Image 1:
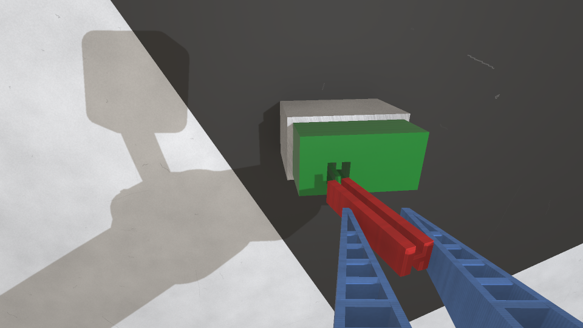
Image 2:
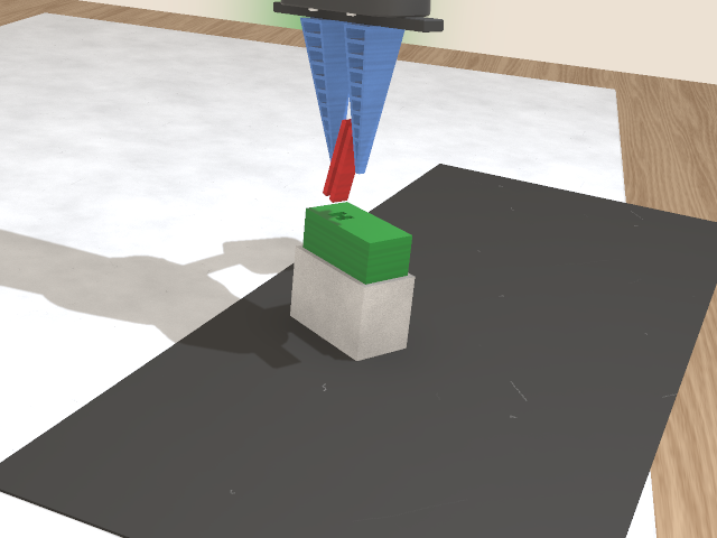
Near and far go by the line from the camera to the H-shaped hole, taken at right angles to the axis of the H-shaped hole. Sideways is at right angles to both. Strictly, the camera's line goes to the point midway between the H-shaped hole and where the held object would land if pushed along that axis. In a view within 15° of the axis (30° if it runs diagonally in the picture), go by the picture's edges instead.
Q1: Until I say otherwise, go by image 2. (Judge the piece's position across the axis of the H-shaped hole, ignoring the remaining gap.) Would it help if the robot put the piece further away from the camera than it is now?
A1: No
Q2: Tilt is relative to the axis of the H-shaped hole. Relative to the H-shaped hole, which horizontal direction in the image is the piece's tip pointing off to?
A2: Left
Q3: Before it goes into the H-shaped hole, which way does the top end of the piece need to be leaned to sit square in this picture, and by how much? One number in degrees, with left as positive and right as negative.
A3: 9°
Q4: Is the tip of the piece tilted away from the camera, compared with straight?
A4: Yes
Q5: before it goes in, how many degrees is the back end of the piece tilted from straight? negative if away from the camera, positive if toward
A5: +12°
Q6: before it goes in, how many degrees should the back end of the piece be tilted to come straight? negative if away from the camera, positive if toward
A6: -12°
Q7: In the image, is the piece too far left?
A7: Yes
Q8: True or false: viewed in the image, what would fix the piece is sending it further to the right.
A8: True
